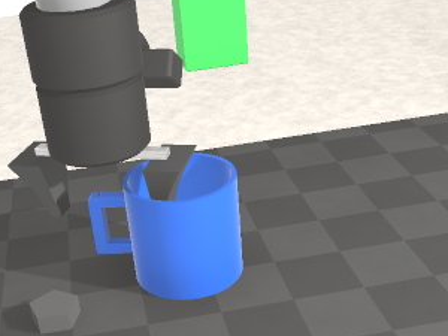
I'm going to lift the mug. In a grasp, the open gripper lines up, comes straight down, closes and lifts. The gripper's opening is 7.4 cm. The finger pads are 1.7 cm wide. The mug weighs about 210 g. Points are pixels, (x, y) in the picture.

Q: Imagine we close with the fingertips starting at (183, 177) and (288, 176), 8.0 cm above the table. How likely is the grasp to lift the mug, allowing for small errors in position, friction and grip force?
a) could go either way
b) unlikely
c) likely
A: a
